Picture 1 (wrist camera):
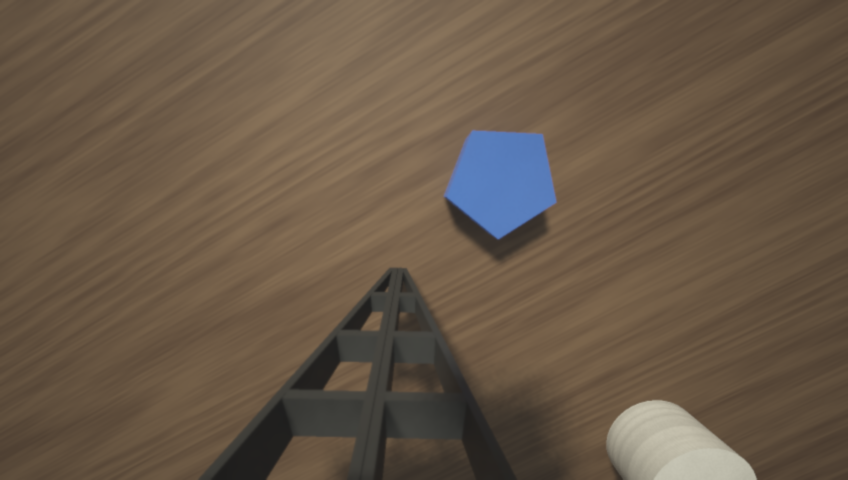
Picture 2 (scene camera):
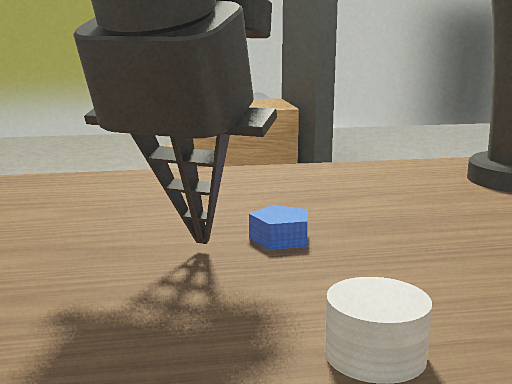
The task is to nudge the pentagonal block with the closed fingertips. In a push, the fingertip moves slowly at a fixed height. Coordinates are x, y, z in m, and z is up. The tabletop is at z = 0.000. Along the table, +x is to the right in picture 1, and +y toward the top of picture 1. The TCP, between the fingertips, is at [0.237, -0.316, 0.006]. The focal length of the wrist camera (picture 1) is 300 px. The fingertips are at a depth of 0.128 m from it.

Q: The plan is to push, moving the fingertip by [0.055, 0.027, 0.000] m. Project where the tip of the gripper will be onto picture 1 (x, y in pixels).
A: [530, 209]

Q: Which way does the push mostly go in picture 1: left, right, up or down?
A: right

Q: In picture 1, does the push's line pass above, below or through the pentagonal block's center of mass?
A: Below it

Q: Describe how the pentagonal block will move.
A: It slides, and turns counterclockwise by about 45° (seen from above).
